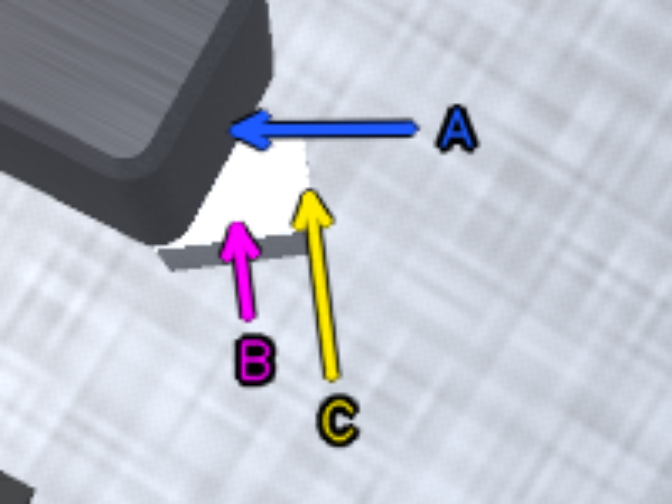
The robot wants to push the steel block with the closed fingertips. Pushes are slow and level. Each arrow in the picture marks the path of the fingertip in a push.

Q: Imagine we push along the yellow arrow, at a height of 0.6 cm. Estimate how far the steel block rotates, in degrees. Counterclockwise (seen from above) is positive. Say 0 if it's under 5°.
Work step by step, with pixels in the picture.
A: The push goes from [331, 375] to [309, 197].
In the picture, it goes mostly up.
The center of mass is at [233, 199]. Projected to the push's height, it's at [235, 206].
The push's line passes right of the center of mass.
Pushing up, right of the center of mass, turns it counterclockwise.
Answer: 38
